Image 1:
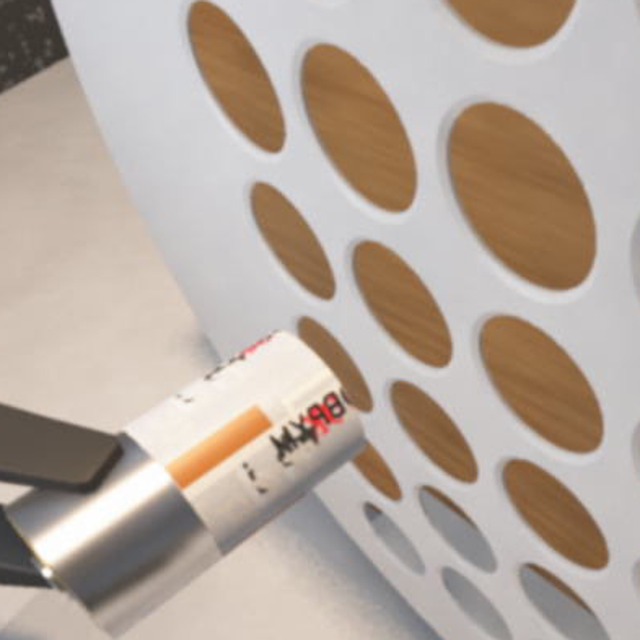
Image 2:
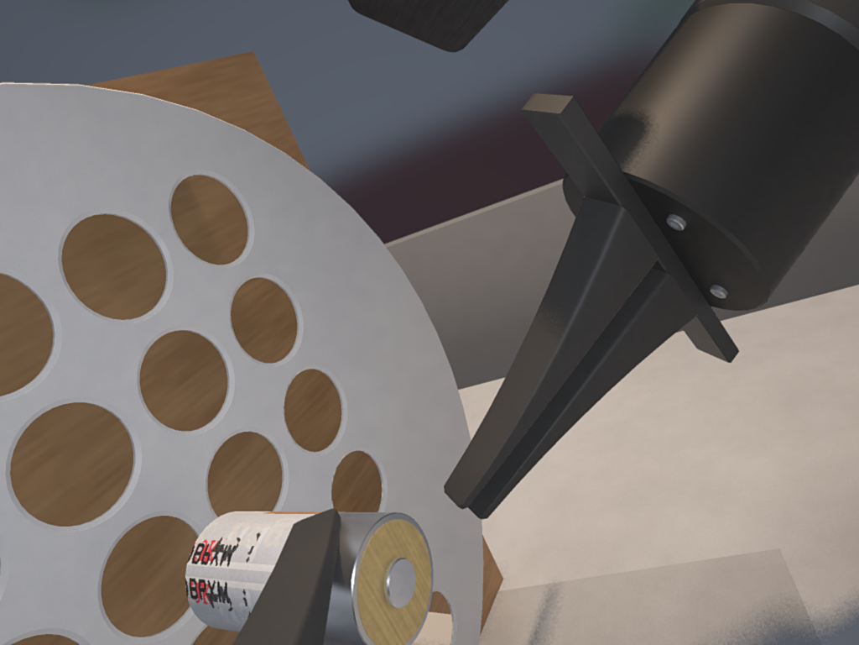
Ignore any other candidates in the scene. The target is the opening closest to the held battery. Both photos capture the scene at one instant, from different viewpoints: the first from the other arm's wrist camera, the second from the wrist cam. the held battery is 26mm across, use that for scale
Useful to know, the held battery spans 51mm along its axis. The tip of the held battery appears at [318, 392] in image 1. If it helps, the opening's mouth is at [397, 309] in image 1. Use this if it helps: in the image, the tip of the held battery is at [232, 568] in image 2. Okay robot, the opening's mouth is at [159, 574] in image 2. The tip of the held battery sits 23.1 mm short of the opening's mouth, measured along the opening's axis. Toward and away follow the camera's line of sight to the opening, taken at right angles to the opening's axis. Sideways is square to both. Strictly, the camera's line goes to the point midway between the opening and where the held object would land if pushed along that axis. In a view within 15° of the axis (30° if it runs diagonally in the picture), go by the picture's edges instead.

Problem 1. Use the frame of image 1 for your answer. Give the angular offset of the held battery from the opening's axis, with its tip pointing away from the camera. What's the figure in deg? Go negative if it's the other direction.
0
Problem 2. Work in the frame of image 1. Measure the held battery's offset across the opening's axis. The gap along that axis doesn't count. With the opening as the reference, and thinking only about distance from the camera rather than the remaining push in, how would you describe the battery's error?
Closer to the camera than the target
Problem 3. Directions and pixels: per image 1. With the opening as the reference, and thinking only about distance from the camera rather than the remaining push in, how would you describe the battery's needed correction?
Further from the camera
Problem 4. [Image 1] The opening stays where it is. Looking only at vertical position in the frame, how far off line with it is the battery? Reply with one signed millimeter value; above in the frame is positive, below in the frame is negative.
-4.0 mm
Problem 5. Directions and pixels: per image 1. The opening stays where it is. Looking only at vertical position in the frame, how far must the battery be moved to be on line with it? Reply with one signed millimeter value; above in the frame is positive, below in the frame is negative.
+4.0 mm
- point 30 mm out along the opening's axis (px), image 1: [269, 398]
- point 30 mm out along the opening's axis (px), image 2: [235, 582]
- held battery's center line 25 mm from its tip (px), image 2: [306, 574]
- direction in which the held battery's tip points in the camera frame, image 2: [-0.82, 0.17, 0.55]
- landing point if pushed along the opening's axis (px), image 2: [175, 563]
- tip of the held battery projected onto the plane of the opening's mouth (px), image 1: [414, 323]
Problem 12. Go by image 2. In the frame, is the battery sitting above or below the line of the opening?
Above
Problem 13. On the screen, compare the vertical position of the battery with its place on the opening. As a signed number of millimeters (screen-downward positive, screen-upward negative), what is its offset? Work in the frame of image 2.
-3.1 mm
